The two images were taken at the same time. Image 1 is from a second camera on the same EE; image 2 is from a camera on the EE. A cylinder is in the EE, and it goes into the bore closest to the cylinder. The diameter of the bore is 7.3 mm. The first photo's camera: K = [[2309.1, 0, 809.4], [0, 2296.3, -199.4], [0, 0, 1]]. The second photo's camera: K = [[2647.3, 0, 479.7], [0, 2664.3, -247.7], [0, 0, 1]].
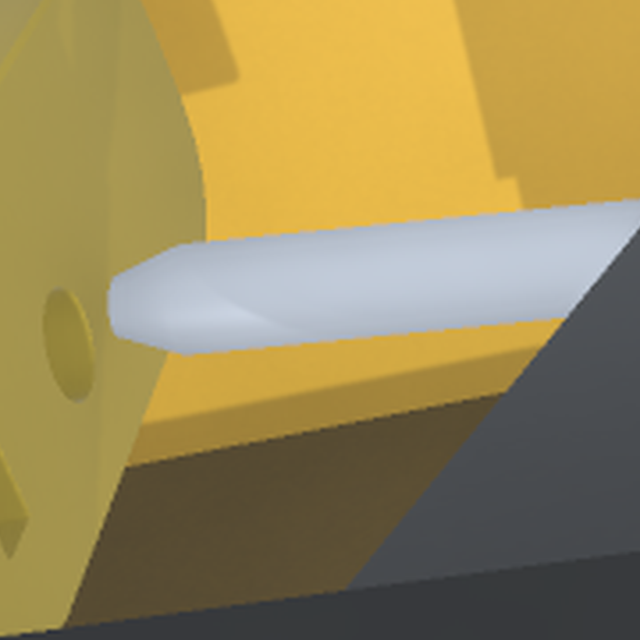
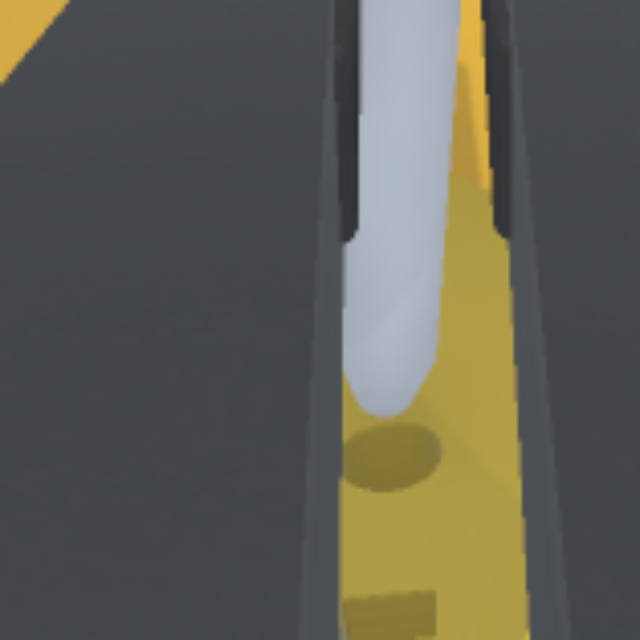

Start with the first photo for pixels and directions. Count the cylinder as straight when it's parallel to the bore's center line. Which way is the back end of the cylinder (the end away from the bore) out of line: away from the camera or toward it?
Away from the camera
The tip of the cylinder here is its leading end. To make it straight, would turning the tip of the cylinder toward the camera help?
No
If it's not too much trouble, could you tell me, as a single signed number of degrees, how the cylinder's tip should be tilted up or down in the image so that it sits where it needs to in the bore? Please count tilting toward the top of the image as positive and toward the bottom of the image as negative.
-8°
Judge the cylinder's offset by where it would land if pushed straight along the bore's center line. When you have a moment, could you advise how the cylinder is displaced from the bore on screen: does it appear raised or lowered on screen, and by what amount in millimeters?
Raised, 1.6 mm
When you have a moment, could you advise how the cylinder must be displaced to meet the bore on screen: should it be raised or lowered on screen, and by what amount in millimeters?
Lowered, 1.6 mm
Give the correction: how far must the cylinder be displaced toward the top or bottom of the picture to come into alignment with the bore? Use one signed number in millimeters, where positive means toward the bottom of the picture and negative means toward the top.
+1.6 mm
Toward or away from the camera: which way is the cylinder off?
Away from the camera
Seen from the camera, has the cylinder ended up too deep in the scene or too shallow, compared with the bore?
Too deep
